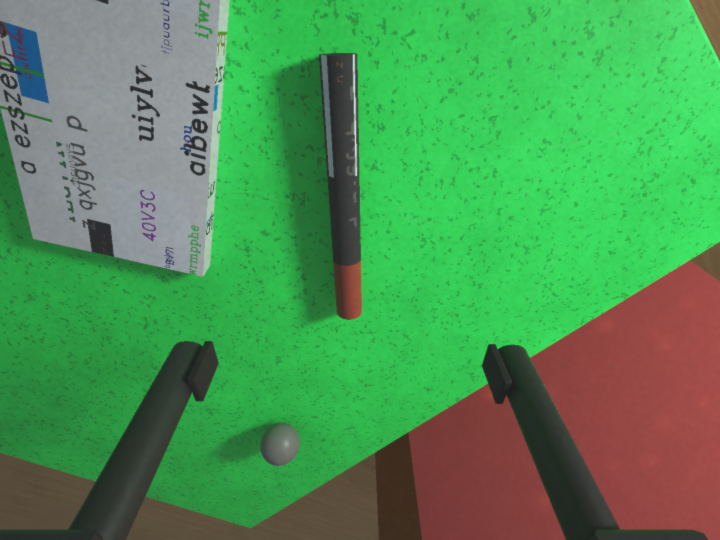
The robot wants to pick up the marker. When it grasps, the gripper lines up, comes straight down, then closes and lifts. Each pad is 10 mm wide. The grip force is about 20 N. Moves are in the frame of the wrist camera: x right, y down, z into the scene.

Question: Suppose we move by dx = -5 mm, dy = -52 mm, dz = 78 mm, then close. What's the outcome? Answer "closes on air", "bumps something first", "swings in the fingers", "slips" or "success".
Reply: success

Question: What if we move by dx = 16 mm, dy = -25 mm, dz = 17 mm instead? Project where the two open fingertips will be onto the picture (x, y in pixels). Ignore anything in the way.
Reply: [278, 272] and [510, 276]

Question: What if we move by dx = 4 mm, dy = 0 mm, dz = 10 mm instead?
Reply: [240, 345] and [486, 347]

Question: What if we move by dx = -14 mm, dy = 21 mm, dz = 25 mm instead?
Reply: [208, 390] and [427, 392]
